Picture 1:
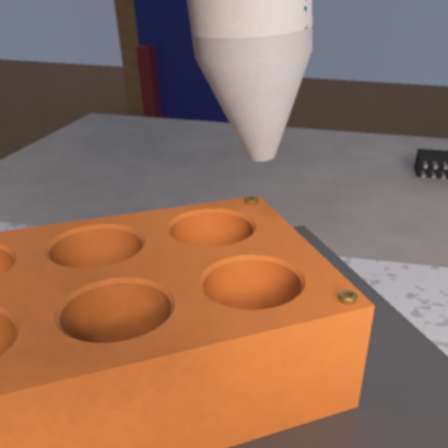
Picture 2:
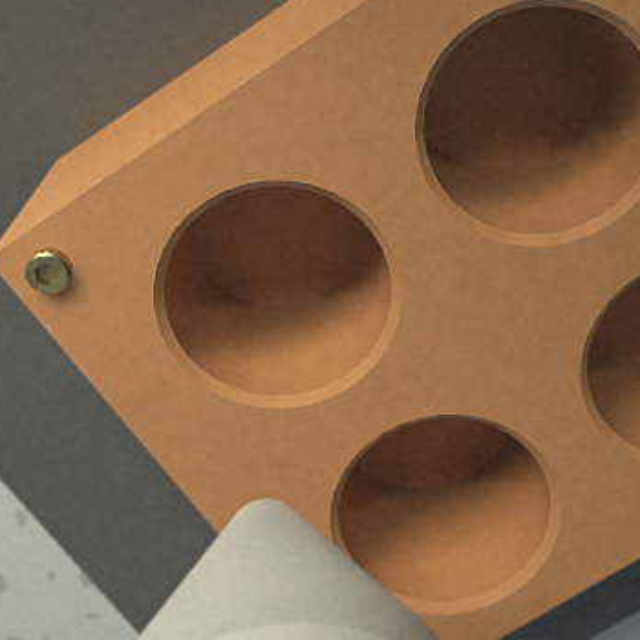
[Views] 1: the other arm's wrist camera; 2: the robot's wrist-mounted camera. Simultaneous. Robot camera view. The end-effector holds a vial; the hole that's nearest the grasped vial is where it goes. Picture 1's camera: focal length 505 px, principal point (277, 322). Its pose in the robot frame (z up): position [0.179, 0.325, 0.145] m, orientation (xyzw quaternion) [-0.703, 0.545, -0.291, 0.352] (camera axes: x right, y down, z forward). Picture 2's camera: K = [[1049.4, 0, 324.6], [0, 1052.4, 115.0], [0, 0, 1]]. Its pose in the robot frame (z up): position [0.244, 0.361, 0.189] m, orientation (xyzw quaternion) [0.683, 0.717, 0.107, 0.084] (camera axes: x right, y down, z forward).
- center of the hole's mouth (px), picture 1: (252, 279)
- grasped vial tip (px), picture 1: (261, 156)
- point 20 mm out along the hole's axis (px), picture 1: (252, 216)
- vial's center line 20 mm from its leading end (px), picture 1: (255, 75)
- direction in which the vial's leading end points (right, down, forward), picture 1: [0.06, 0.80, 0.60]
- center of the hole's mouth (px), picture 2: (277, 297)
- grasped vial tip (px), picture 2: (265, 531)
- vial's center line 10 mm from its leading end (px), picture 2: (271, 601)
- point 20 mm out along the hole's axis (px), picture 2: (274, 379)
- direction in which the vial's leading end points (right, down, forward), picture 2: [-0.10, -0.23, 0.97]
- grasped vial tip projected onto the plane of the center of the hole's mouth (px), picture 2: (273, 360)
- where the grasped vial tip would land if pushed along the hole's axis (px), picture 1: (261, 266)
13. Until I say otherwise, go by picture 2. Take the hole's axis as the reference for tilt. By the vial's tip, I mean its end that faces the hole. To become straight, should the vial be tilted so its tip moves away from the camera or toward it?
It should be tilted so its tip moves toward the camera.
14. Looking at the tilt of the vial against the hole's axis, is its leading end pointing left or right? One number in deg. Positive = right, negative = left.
-4
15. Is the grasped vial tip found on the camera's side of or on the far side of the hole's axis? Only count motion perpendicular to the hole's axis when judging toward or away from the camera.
far side
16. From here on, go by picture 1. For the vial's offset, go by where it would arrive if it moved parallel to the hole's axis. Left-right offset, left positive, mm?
-2.5 mm
